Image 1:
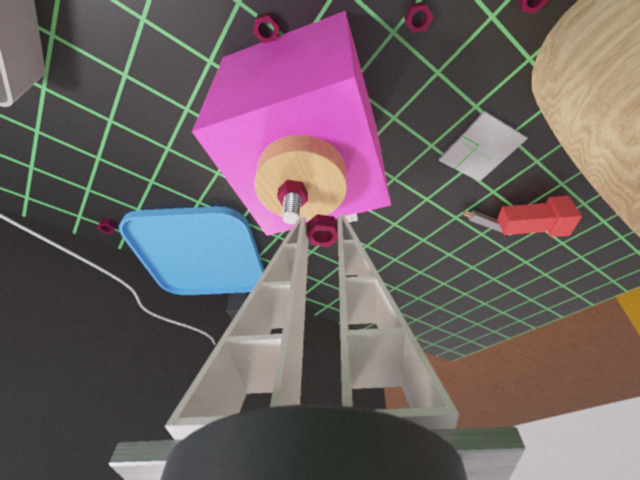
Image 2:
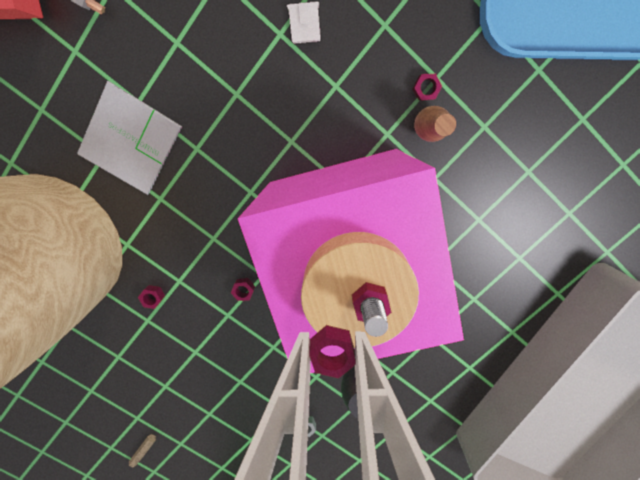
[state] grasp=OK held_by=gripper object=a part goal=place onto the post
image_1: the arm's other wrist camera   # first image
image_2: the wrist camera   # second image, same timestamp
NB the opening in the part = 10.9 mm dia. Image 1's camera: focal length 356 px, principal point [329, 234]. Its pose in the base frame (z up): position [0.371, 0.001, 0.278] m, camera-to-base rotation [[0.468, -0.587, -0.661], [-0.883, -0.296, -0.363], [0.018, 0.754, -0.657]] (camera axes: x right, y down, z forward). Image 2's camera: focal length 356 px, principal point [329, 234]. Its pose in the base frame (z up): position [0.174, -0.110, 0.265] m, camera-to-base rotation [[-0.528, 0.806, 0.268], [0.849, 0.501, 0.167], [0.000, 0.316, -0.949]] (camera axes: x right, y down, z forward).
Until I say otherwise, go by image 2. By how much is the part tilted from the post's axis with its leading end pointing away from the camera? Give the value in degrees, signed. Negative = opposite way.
0
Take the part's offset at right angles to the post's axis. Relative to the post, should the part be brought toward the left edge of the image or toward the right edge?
It should be brought toward the right edge.
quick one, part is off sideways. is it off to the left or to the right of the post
to the left
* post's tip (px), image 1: [290, 218]
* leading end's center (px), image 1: [322, 224]
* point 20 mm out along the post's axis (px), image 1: [288, 245]
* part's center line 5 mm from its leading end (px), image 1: [322, 231]
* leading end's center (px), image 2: [332, 344]
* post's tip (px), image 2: [376, 327]
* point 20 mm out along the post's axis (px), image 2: [383, 358]
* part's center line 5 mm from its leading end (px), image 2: [332, 352]
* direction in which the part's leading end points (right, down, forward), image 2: [0.00, -0.32, 0.95]
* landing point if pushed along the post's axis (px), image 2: [332, 331]
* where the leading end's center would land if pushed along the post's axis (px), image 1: [322, 213]
